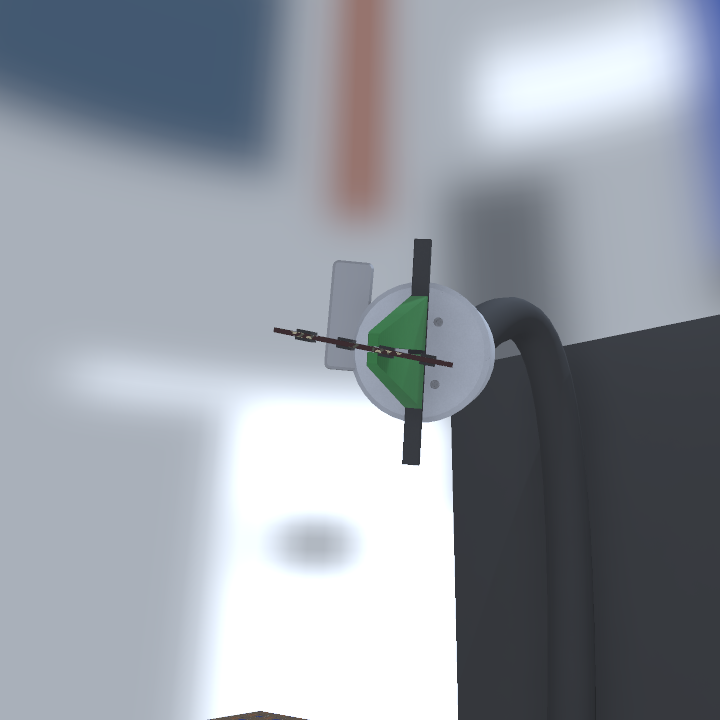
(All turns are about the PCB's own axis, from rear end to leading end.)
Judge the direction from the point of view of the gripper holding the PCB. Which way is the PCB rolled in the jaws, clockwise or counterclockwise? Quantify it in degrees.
Counterclockwise, 8 degrees
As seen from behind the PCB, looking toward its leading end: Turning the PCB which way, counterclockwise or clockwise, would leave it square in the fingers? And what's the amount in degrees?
Clockwise, 8 degrees
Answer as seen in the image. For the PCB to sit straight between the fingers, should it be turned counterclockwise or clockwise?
Counterclockwise
